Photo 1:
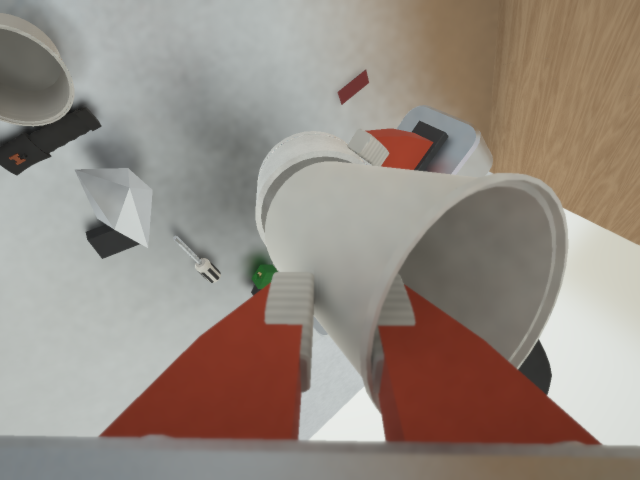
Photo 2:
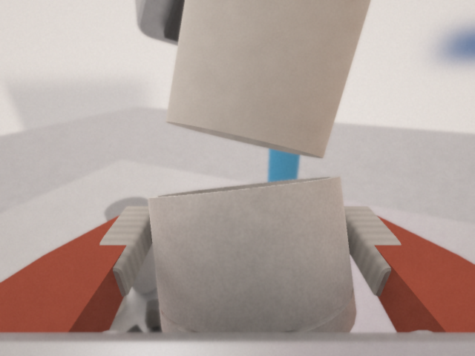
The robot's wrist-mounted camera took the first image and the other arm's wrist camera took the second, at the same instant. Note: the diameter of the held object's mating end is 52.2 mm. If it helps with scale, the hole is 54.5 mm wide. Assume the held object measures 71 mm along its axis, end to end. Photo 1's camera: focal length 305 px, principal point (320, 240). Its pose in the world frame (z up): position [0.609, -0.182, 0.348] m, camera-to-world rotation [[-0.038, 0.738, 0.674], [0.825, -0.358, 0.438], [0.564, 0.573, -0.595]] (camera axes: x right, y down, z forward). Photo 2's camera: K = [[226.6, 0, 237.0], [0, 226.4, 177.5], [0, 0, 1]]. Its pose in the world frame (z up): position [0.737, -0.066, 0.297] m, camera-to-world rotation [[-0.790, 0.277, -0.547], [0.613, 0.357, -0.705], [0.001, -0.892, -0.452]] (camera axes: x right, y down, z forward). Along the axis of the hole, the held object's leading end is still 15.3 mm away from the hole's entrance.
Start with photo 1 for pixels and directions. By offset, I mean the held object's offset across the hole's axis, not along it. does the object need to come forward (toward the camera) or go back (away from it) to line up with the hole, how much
back, 2.7 mm
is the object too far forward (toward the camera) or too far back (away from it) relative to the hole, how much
too far forward, 2.7 mm
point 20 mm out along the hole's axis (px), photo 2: (236, 126)
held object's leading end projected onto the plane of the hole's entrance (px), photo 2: (249, 185)
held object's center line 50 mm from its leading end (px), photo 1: (412, 275)
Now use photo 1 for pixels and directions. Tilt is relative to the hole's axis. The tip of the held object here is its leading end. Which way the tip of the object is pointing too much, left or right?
It points too much to the left.
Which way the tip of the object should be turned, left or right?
It should be turned to the right.
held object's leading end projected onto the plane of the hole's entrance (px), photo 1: (321, 210)
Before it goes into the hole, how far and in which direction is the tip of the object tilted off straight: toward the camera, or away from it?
6° away from the camera
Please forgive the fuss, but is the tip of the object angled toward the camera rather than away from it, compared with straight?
No
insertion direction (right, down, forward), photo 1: [-0.15, -0.51, 0.85]
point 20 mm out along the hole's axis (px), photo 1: (329, 238)
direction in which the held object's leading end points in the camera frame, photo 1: [-0.44, -0.29, 0.85]
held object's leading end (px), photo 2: (244, 141)
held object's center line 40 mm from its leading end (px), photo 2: (272, 17)
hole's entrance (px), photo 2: (243, 186)
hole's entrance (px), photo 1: (322, 216)
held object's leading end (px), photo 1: (327, 227)
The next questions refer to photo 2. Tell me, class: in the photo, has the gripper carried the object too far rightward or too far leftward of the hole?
It has carried it too far rightward.
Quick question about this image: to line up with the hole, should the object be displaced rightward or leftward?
It should be displaced leftward.
